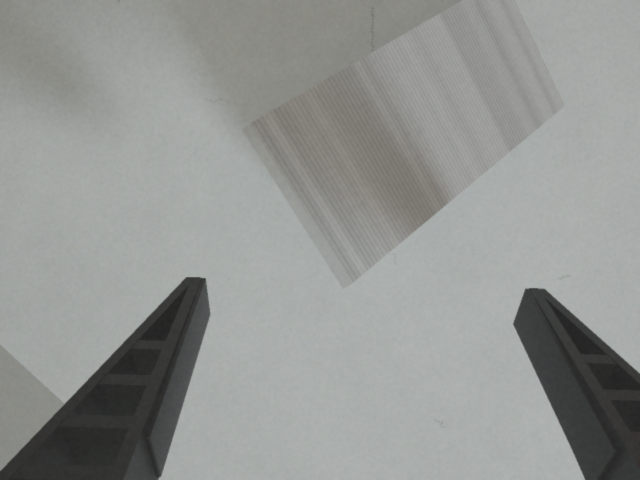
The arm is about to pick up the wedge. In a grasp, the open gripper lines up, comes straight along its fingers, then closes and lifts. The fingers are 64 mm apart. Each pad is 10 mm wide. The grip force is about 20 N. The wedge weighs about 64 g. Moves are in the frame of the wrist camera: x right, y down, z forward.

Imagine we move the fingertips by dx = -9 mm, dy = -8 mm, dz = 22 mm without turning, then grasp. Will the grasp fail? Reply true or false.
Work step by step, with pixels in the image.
Open fingertips: (194, 255) and (448, 264)
Their height above the table: 25 mm
Way in: clear.
The fingers overlap it by 13 mm from their tips.
They meet a corner or a slope.
That's too steep for friction to hold.
Answer: true

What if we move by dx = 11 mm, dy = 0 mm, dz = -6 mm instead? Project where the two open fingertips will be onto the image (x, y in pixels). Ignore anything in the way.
(260, 299) and (589, 310)
